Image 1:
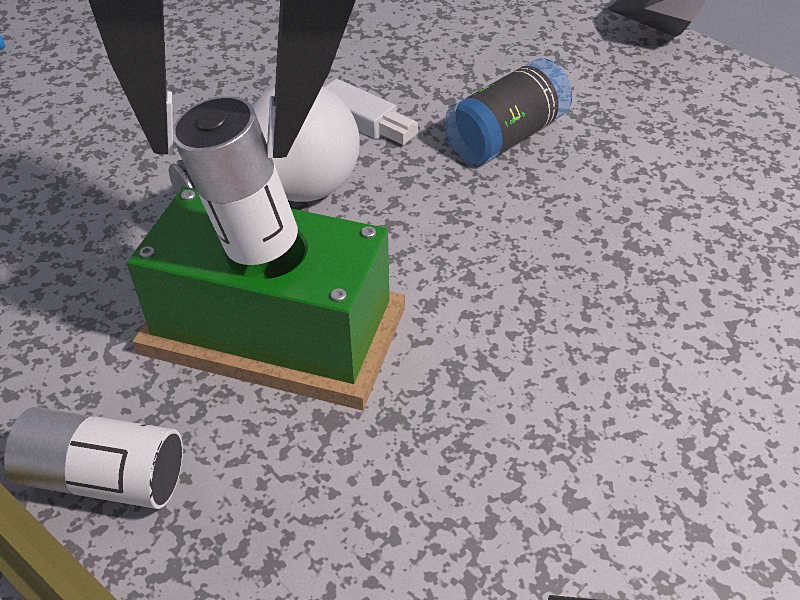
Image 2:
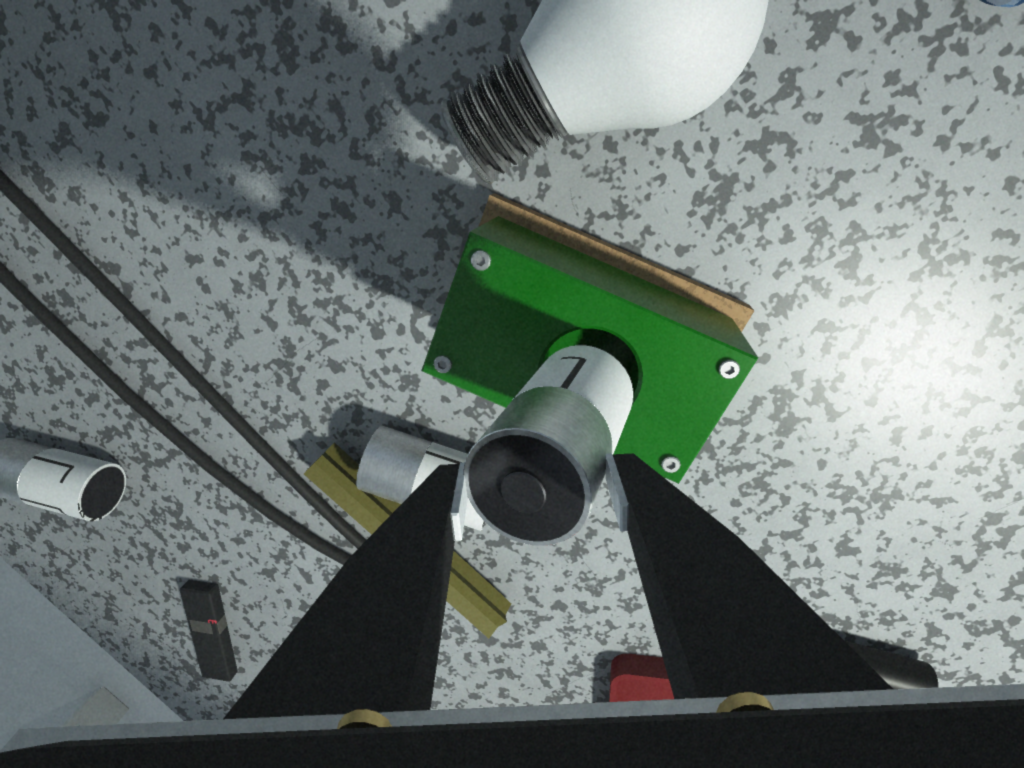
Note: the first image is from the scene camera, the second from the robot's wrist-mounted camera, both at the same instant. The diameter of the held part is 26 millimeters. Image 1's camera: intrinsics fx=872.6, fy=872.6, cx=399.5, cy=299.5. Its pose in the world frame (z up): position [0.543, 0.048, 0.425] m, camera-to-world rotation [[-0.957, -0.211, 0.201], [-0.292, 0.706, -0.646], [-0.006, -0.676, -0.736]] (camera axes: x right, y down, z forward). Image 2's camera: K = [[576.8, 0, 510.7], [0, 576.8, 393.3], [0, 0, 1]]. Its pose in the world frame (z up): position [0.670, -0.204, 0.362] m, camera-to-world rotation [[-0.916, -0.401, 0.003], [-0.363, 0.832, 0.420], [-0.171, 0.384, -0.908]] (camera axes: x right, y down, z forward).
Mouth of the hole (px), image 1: [266, 249]
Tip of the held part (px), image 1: [261, 237]
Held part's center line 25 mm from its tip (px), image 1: [238, 183]
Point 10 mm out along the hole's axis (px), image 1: [263, 228]
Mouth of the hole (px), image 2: [589, 376]
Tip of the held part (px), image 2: [583, 391]
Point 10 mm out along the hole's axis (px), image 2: [587, 390]
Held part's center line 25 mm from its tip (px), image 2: [559, 432]
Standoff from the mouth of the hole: 7.2 mm
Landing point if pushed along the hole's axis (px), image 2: [585, 381]
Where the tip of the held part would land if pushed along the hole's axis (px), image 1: [263, 252]
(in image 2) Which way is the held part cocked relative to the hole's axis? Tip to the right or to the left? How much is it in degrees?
10° right
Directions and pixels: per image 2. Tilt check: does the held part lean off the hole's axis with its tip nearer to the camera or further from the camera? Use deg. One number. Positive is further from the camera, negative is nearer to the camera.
-2
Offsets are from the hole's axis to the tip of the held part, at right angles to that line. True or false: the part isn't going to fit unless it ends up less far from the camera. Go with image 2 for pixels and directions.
True
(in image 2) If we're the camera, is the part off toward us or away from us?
away from us
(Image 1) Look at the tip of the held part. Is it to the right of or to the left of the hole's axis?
Left
